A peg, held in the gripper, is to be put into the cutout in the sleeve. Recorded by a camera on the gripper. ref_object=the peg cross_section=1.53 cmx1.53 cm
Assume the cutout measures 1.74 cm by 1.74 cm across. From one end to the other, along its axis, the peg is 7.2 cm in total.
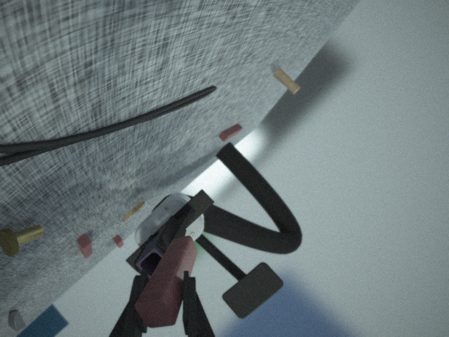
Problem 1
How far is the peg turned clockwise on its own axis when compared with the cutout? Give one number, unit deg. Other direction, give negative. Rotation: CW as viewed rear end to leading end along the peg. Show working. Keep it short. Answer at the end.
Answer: Across its leading end, its midline runs from [174, 249] to [194, 244]
Matched to the cutout, that would run from [177, 253] to [192, 240]
So it's rolled about 24° clockwise
=> +24

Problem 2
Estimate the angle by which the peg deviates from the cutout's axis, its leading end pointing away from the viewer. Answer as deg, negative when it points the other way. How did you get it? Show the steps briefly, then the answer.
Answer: Leading end at [184, 247]
50 mm back along its center line: [166, 287]
If it were straight, that would be at [179, 280]
The difference has a component of 11.3 px away from the viewer
At about 1.68 px/mm, that's 11.3 / 1.68 = 6.7 mm
Its rear end leans asin(6.7 / 50) = 8° that way, so its leading end points toward the viewer
=> -8

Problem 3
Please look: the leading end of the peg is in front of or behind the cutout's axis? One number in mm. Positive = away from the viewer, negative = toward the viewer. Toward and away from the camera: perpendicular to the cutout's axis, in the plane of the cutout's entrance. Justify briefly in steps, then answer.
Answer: Leading end at [184, 247], cutout at [154, 266]
Gap along the axis ≈ 1.9 mm
Pushed straight in, it lands at [184, 246]
Its miss has a component of 28.1 px toward the viewer
Scale that way ≈ 1.27 px/mm
Offset = 28.1 / 1.27 = 22.1 mm
=> -22.1

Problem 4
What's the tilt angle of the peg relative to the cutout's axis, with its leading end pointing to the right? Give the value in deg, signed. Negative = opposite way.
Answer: +5

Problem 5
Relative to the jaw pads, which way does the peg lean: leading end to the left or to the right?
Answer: Right

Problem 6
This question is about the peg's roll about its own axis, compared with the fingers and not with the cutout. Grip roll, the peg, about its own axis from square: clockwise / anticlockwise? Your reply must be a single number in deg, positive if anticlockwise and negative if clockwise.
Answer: +21

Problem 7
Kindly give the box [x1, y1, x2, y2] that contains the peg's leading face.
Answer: [170, 234, 198, 259]

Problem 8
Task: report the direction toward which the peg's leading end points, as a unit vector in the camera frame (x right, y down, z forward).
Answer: [0.04, -0.12, 0.99]

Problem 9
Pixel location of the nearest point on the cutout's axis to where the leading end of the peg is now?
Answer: [154, 267]
